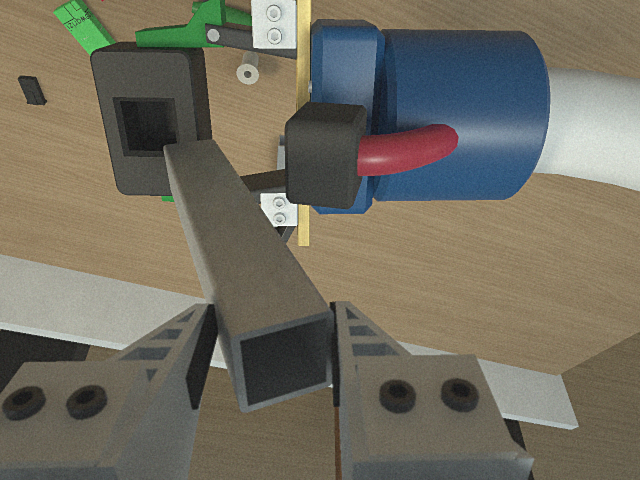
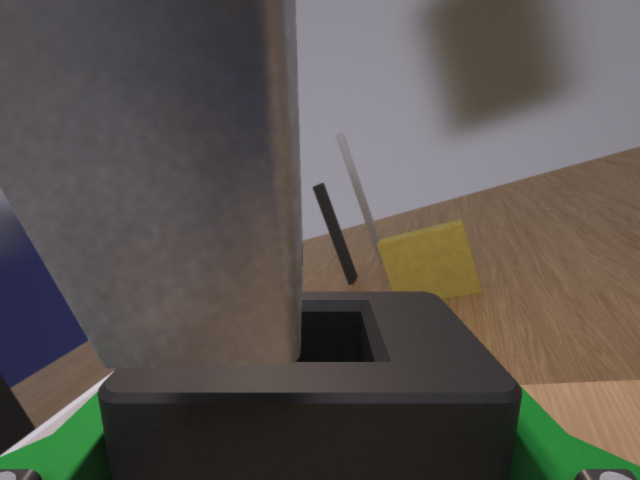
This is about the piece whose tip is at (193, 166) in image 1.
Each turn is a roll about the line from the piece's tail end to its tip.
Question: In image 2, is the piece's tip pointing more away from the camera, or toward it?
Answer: Away
